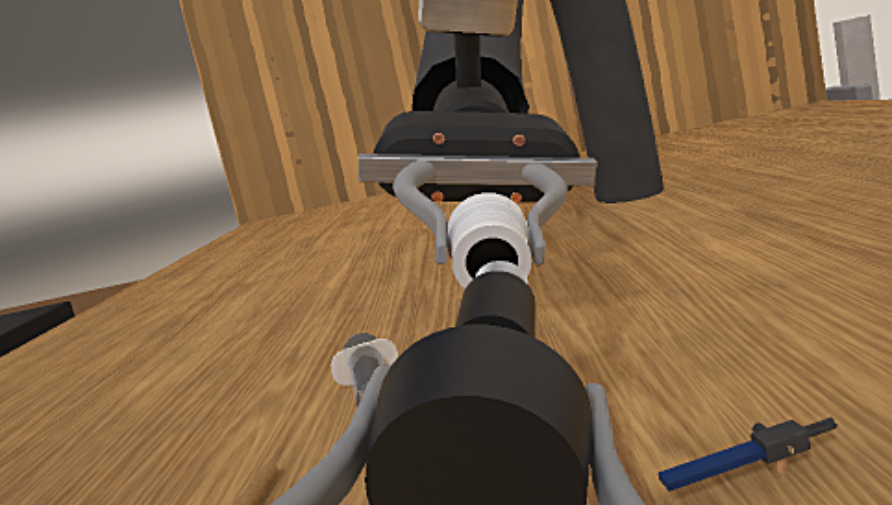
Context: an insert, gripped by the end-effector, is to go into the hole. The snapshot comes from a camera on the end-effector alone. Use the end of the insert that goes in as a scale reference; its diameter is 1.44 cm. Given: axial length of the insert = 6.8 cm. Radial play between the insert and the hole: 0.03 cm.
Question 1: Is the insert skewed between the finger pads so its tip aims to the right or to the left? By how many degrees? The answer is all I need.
0°
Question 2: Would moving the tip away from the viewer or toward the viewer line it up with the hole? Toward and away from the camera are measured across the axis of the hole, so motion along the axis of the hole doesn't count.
Toward
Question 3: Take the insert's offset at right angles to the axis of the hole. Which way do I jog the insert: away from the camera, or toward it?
toward
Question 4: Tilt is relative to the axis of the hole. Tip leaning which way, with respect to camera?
Away from the camera.
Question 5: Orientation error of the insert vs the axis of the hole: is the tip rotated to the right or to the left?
Right
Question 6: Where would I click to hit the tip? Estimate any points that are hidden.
[501, 284]
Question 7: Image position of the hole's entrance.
[492, 262]
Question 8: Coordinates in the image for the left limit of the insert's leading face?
[475, 287]
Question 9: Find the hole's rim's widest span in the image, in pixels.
53 px
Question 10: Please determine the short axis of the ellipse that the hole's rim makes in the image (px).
48 px
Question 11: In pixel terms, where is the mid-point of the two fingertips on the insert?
[488, 387]
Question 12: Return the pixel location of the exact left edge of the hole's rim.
[465, 266]
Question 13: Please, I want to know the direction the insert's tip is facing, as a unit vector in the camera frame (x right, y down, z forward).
[0.08, -0.27, 0.96]
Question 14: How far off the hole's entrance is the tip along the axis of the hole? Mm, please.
11.2 mm
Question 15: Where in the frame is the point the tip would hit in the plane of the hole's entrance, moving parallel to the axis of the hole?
[497, 265]
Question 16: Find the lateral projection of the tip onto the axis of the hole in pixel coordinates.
[494, 281]
